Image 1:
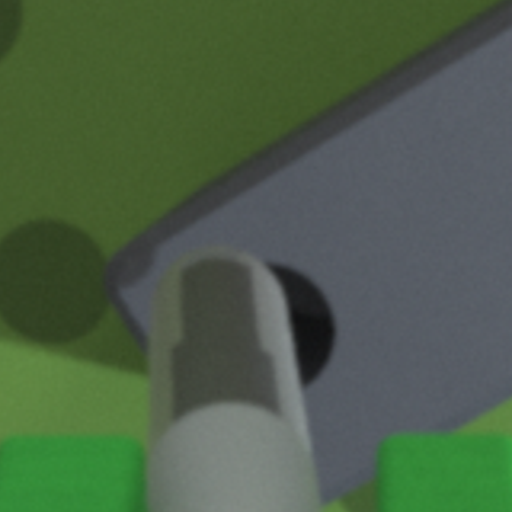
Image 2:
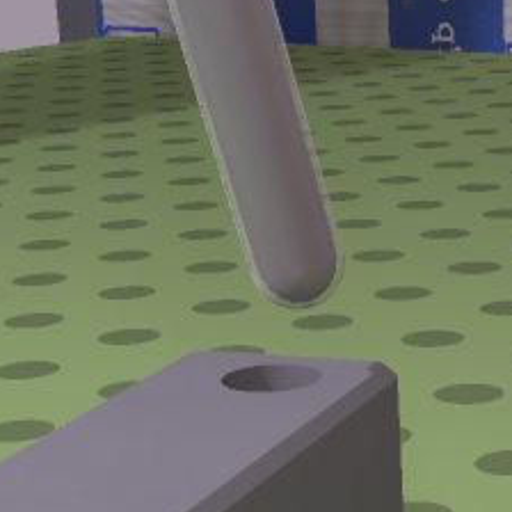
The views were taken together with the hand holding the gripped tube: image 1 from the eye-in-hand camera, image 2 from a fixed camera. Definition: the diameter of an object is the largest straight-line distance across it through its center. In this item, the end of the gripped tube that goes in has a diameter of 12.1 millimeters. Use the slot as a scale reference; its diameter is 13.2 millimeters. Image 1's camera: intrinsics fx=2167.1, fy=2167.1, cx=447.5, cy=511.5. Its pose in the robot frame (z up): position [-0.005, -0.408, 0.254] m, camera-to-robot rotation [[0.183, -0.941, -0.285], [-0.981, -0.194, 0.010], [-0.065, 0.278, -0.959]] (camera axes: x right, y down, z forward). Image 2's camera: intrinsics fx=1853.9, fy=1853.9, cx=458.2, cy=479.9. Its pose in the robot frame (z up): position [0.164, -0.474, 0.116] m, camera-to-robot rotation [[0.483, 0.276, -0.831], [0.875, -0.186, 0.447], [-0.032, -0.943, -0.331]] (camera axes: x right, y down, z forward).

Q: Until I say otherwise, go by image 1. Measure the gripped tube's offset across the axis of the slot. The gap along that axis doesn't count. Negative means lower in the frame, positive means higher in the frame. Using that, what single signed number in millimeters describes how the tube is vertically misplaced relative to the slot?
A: +5.3 mm

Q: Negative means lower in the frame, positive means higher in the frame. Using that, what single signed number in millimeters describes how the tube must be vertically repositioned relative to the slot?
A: -5.3 mm

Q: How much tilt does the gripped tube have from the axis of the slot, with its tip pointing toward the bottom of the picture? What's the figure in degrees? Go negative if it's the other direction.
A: -7

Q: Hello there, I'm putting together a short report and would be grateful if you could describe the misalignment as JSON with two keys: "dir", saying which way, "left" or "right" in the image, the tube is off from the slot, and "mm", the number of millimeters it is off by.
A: {"dir": "left", "mm": 3.1}

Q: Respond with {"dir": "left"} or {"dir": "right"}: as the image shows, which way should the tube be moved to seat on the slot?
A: {"dir": "right"}

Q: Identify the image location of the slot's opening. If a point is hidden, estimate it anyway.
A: [267, 330]

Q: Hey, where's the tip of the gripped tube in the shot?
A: [216, 294]

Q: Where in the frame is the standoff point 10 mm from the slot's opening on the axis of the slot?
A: [252, 351]

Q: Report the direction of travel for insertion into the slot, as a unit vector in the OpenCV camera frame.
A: [0.06, -0.28, 0.96]

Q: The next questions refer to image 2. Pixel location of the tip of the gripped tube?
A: [310, 305]

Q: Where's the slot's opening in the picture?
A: [271, 377]

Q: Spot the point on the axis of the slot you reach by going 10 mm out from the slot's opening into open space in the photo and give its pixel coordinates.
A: [266, 302]

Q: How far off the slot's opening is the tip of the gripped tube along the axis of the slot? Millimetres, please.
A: 10.0 mm

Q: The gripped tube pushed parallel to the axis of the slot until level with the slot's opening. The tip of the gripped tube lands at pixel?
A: [314, 380]

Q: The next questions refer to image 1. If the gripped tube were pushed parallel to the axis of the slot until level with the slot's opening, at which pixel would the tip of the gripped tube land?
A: [234, 276]
